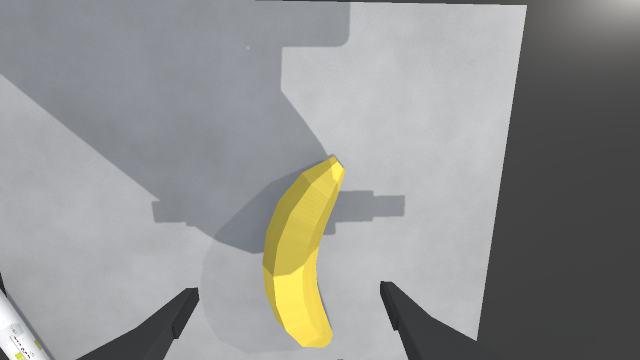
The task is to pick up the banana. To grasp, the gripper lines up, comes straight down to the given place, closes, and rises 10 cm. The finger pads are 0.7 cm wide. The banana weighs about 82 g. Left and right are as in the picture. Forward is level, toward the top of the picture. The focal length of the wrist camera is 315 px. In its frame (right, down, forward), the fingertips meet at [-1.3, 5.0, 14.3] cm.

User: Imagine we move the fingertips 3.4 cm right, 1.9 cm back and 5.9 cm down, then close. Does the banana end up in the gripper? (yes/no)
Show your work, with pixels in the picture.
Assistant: Open fingertips: [284, 264] and [409, 260]
Their height above the table: 1.6 cm
Way in: a finger hits the banana at [282, 275].
Answer: no

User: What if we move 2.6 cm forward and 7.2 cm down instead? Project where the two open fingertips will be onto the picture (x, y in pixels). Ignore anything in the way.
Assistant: [232, 193] and [357, 190]

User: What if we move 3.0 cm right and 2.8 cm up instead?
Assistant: [255, 337] and [475, 328]

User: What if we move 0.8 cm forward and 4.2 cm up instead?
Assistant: [152, 349] and [409, 339]

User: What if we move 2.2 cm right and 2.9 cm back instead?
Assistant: [251, 346] and [422, 340]

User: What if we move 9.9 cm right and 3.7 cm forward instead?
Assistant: [423, 212] and [607, 207]

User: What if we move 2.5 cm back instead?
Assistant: [204, 340] and [377, 333]

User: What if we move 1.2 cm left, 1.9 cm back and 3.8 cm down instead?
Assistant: [202, 284] and [344, 279]

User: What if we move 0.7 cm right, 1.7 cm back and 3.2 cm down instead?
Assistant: [234, 285] and [379, 280]
